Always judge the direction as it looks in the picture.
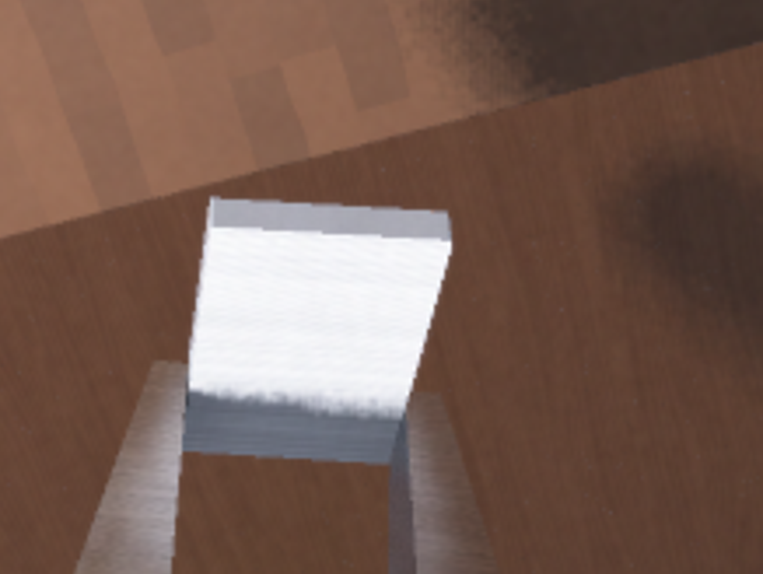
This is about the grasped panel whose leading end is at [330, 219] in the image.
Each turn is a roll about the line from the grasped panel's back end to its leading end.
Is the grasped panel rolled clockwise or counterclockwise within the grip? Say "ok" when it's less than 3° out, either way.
counterclockwise

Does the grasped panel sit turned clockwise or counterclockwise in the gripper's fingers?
counterclockwise
